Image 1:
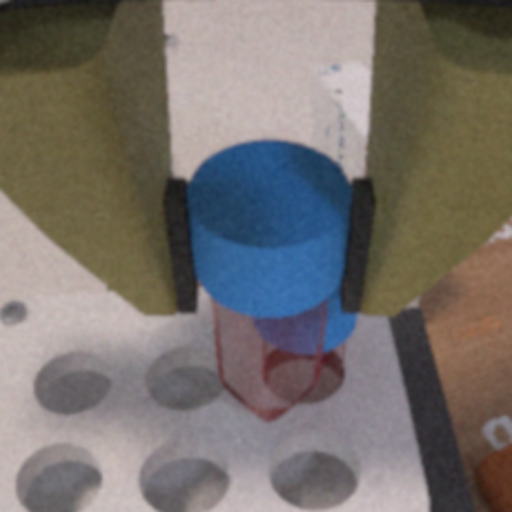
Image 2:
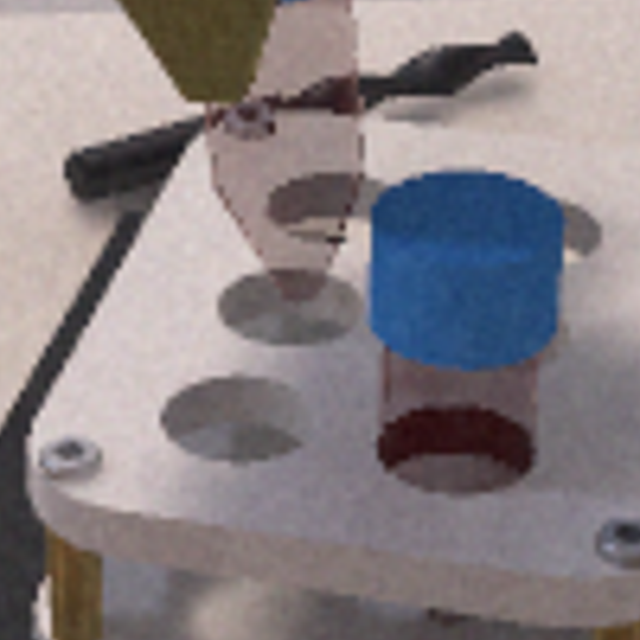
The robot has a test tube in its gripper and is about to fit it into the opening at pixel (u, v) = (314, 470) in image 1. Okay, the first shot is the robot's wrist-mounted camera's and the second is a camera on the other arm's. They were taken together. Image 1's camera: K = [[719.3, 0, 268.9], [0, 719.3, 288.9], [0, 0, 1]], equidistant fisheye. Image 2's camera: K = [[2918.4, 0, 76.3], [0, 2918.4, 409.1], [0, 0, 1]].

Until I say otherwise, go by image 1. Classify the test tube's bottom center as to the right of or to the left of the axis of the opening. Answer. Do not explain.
Left
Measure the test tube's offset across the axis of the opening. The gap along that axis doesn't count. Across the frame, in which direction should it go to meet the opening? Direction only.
right
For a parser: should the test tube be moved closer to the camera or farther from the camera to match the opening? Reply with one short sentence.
It should be moved closer to the camera.
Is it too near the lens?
No
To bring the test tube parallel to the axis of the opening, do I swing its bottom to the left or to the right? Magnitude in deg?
Right, 1.1°
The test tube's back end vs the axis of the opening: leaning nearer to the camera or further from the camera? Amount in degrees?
Nearer, 5.6°
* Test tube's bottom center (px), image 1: [269, 412]
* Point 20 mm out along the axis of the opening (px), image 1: [319, 392]
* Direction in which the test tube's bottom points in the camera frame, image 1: [0.00, 0.65, 0.76]
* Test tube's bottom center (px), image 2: [301, 292]
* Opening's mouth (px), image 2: [239, 418]
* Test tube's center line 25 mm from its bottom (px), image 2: [276, 50]
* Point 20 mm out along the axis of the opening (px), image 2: [239, 233]
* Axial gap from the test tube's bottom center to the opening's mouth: 10.4 mm
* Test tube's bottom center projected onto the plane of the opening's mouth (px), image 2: [299, 386]
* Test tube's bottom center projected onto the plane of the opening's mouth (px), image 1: [270, 451]
